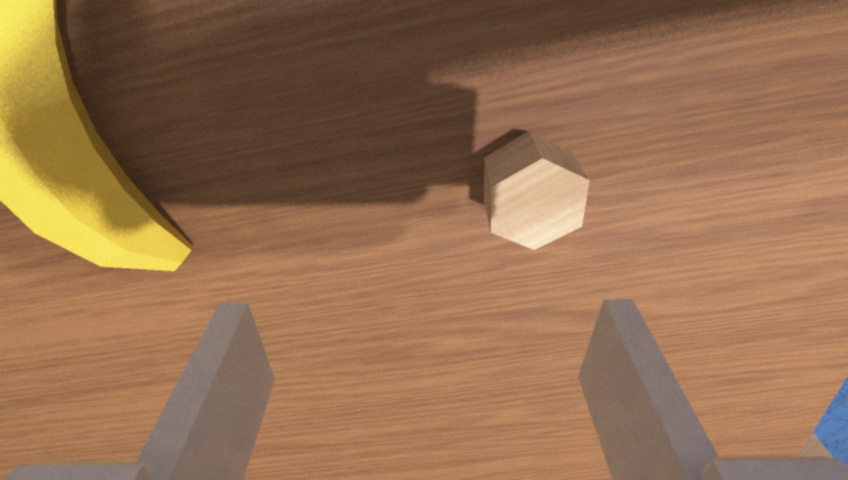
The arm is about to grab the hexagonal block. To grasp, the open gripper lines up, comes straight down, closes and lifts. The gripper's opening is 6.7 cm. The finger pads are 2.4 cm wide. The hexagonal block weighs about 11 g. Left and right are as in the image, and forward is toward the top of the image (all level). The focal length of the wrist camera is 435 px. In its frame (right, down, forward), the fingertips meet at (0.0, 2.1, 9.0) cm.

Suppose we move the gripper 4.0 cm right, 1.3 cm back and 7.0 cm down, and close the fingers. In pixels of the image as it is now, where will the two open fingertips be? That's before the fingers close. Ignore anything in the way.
(441, 210) and (631, 208)

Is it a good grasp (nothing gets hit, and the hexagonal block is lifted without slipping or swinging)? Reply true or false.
true

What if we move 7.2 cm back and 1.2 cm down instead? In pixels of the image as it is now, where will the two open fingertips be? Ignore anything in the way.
(321, 458) and (526, 456)
